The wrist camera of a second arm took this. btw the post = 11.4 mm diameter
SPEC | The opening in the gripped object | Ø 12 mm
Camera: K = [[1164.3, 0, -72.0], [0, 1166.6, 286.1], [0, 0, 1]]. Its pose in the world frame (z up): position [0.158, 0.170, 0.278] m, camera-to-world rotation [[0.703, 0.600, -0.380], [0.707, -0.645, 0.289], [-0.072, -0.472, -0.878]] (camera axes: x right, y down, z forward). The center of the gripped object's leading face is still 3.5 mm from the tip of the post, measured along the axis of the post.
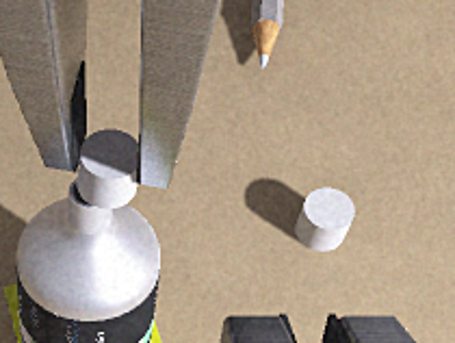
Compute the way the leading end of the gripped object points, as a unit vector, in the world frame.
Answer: [0.01, -0.03, -1.00]

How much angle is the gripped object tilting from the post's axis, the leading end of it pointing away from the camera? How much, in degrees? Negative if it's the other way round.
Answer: 4

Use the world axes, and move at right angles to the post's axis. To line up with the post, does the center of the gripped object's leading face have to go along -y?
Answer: Yes

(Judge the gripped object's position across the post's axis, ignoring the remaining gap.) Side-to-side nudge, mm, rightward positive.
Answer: -4.1 mm

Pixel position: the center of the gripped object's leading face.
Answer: (106,185)

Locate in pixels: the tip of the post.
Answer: (90,190)

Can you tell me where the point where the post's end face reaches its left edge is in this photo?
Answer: (68,189)

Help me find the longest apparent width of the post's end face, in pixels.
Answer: 44 px

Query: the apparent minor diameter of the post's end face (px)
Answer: 34 px

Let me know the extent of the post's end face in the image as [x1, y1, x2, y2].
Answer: [68, 173, 112, 207]

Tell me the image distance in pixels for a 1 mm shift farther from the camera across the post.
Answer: 3.0

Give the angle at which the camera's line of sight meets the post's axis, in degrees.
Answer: 39°

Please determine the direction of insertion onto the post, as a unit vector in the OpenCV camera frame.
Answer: [0.09, 0.56, 0.82]

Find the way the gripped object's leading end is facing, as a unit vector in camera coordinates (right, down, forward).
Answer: [0.05, 0.50, 0.87]

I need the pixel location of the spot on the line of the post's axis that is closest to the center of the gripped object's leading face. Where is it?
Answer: (90,182)

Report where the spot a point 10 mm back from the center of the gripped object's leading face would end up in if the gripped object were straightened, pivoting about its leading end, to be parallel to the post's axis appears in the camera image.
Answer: (108,159)

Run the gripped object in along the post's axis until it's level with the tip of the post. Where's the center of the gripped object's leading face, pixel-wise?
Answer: (106,193)

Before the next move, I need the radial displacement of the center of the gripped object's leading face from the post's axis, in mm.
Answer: 4.2 mm
